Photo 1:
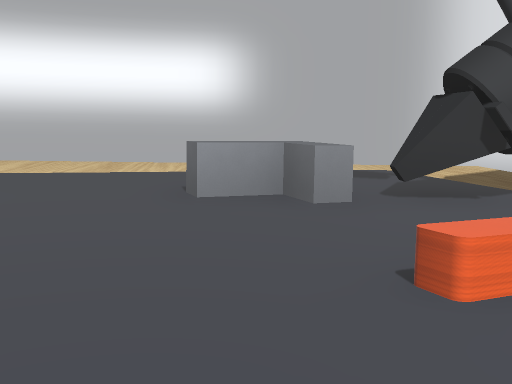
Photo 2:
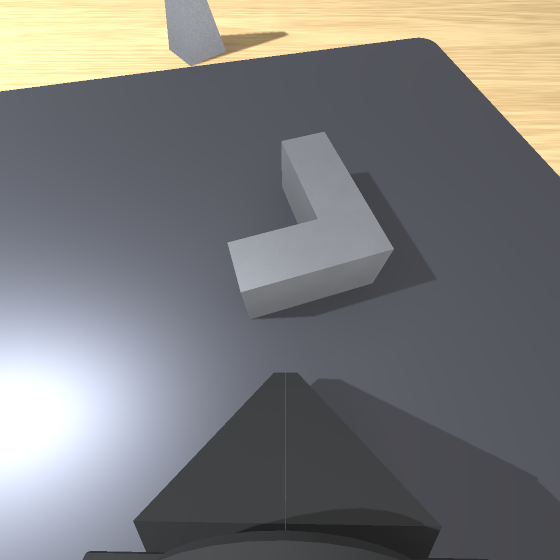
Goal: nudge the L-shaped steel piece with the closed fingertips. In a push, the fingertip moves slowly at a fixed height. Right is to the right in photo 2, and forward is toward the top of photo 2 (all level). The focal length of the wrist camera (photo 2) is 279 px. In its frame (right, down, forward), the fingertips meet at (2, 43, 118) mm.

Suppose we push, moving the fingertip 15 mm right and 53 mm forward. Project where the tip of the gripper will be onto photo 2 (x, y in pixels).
(315, 271)

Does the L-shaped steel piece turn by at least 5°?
No
